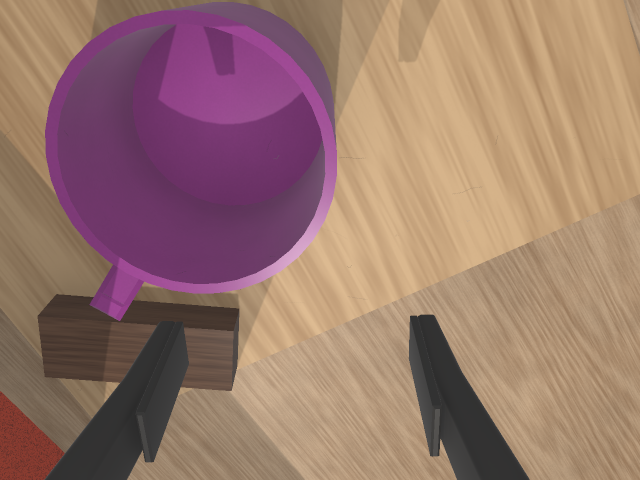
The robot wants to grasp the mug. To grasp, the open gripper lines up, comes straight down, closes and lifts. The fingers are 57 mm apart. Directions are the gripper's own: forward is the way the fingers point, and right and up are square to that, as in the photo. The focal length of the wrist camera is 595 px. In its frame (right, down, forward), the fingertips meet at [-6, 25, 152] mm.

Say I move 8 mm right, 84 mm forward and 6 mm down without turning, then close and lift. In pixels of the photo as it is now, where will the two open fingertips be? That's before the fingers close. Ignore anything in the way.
[255, 236] and [401, 232]

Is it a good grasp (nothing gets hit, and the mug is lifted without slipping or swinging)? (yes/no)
no
